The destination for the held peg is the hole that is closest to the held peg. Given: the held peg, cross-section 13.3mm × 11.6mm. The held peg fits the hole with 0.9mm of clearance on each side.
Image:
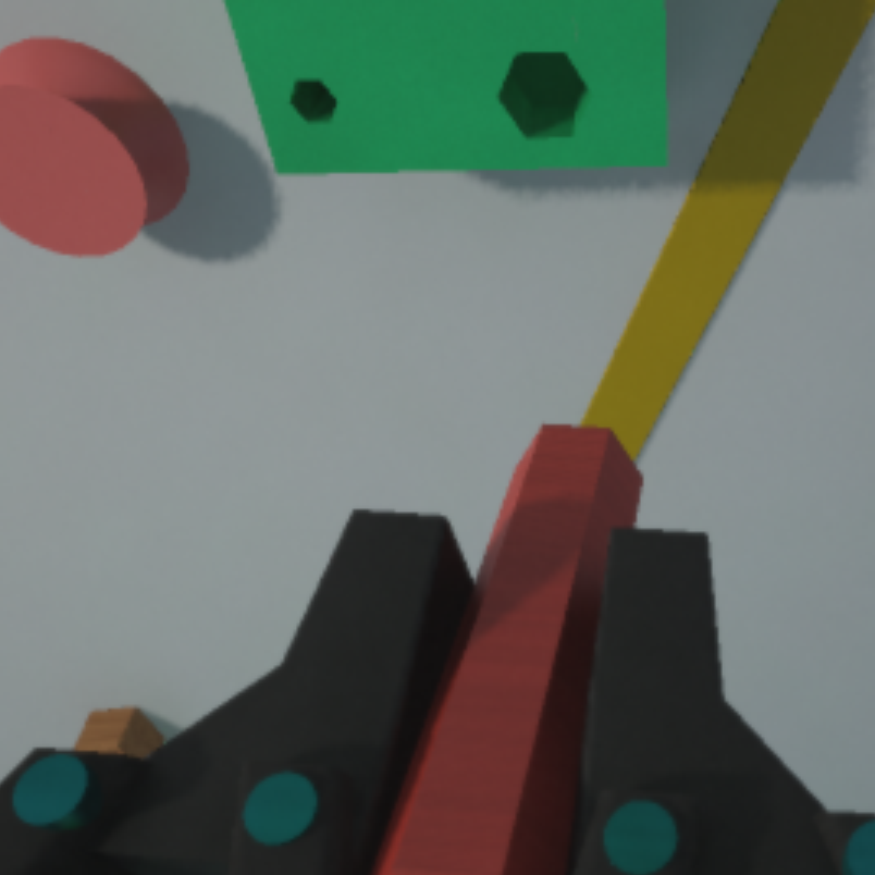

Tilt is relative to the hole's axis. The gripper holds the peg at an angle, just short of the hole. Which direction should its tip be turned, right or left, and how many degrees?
Left, 7 degrees

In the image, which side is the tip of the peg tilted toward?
Right

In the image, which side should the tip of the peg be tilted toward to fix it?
Left

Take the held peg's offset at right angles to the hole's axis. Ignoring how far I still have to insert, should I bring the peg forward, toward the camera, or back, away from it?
I should bring it forward.

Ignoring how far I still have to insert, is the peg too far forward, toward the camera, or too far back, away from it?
It's too far back.

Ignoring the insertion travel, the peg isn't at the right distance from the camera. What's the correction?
Bring it closer to the camera.

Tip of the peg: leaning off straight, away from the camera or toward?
Away

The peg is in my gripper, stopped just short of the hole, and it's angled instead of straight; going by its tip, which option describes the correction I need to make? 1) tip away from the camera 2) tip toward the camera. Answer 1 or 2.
2

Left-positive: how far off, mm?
-9.7 mm

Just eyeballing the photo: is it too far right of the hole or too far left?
It's too far right.
